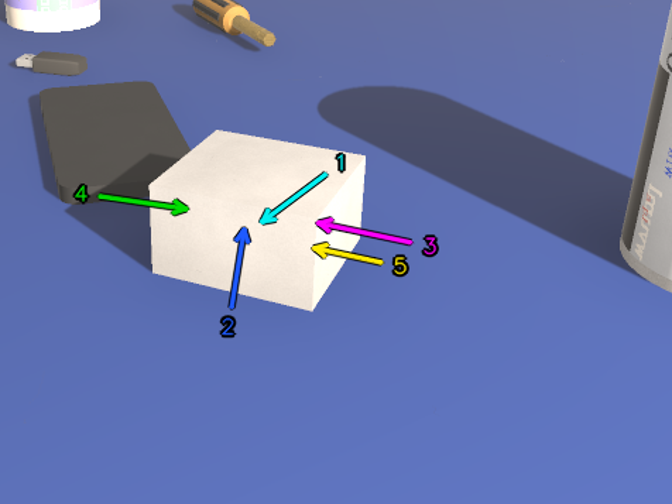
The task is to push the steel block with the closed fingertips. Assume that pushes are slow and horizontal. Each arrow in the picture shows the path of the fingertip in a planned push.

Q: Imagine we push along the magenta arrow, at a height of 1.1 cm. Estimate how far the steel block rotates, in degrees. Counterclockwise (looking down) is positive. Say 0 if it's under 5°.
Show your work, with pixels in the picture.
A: The push goes from [410, 242] to [318, 223].
In the picture, it goes mostly left.
The center of mass is at [260, 213]. Projected to the push's height, it's at [260, 232].
The push's line passes above the center of mass.
Pushing left, above the center of mass, turns it counterclockwise.
Answer: 12
